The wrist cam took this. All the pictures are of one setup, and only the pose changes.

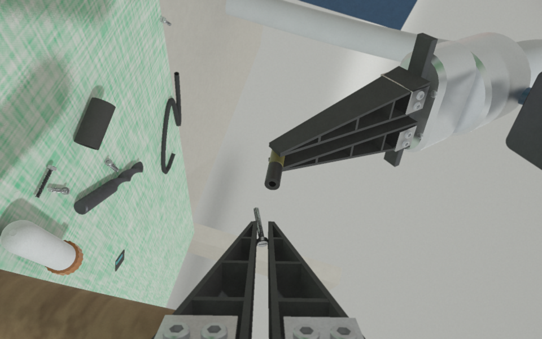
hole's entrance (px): (272, 184)
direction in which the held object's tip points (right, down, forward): [-0.17, -0.71, 0.69]

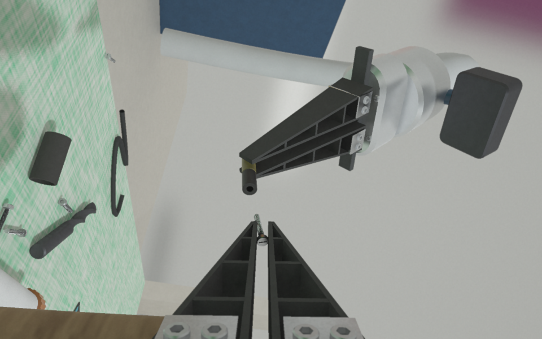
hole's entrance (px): (249, 189)
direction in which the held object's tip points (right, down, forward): [-0.17, -0.46, 0.87]

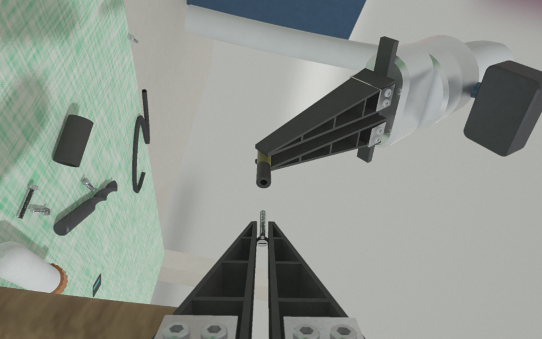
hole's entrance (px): (263, 182)
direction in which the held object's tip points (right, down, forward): [0.00, -0.60, 0.80]

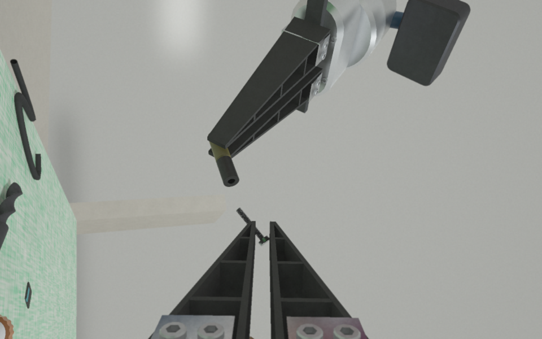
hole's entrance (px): (231, 181)
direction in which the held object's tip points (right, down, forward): [-0.64, -0.73, 0.24]

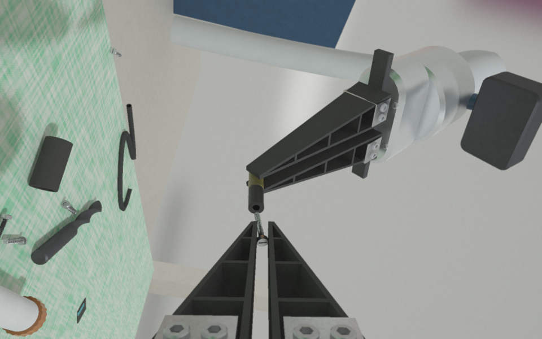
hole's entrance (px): (256, 208)
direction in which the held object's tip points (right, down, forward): [-0.16, -0.53, 0.83]

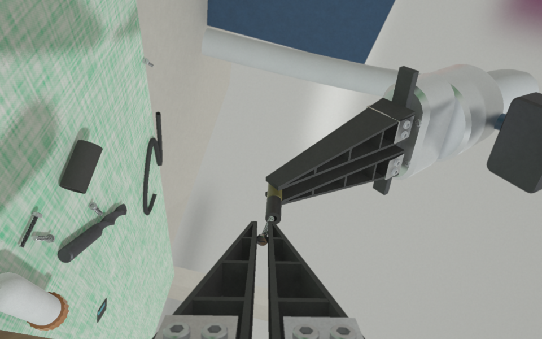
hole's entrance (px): (273, 218)
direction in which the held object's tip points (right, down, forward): [0.22, -0.39, 0.89]
